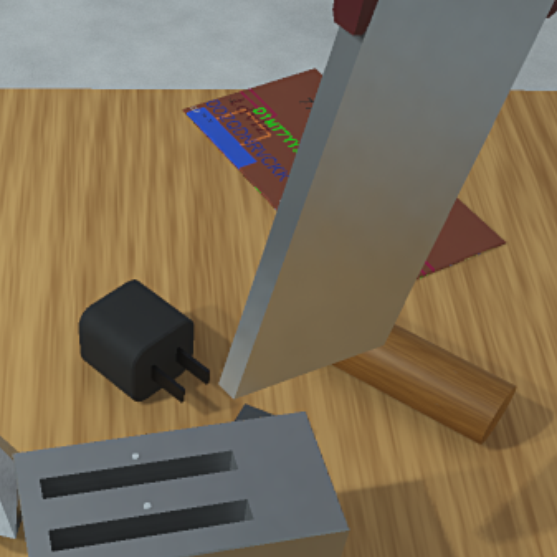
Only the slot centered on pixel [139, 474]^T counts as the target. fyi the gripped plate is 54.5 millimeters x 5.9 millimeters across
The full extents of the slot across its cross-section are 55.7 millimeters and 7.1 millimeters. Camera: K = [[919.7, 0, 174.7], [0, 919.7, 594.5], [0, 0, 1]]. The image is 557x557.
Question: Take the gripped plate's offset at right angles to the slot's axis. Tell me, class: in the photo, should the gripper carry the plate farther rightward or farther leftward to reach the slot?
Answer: It should carry it farther leftward.
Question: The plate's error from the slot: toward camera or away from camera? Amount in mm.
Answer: Away from camera, 12.1 mm.
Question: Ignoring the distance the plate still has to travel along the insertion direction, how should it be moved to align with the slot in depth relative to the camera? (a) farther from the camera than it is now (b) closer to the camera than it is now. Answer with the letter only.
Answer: b
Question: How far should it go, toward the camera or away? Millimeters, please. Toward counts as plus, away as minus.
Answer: +12.1 mm
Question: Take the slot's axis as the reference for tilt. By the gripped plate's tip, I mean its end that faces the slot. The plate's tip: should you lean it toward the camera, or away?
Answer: away
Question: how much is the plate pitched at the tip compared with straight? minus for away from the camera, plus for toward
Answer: +8°
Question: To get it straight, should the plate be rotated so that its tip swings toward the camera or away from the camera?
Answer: Away from the camera
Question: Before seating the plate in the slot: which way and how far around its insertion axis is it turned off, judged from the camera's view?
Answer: counterclockwise 25°
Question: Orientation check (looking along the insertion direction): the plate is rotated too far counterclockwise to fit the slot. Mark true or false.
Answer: True
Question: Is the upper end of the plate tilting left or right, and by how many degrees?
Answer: Right, 11 degrees
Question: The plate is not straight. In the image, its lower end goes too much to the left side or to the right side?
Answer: left
